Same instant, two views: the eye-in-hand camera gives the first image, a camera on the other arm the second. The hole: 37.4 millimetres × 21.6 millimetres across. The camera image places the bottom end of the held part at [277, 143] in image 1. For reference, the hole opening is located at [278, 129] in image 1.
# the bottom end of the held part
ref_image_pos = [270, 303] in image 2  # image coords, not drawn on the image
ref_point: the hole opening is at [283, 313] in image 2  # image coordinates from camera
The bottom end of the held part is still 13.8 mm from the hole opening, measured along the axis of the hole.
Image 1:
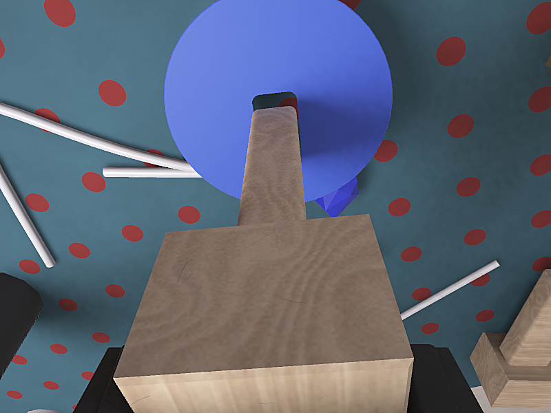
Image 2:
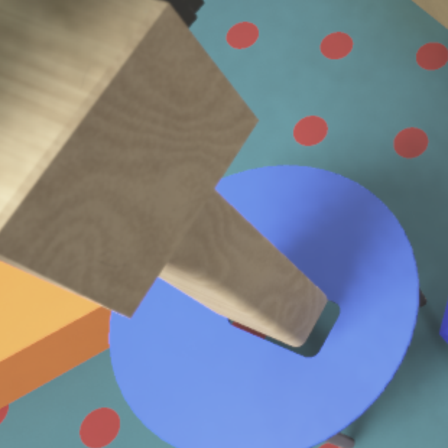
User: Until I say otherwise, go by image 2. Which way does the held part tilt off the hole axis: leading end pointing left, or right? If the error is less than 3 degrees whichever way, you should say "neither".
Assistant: neither

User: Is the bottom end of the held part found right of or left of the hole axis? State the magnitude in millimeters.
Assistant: 0.7 mm right

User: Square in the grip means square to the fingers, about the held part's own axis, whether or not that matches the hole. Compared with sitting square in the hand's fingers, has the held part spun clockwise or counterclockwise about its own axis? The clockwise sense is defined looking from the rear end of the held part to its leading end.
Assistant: counterclockwise

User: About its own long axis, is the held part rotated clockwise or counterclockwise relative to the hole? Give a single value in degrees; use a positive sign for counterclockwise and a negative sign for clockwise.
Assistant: 0
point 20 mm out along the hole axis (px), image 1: [277, 147]
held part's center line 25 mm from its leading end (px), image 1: [277, 169]
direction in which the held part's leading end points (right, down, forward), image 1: [0.00, -0.58, 0.81]
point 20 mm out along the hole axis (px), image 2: [261, 297]
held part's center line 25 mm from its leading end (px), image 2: [239, 279]
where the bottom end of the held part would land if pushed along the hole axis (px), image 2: [285, 315]
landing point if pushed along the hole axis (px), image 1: [278, 131]

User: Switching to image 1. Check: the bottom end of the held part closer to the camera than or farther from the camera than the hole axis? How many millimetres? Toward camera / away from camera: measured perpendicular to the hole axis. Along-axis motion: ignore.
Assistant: 0.8 mm farther
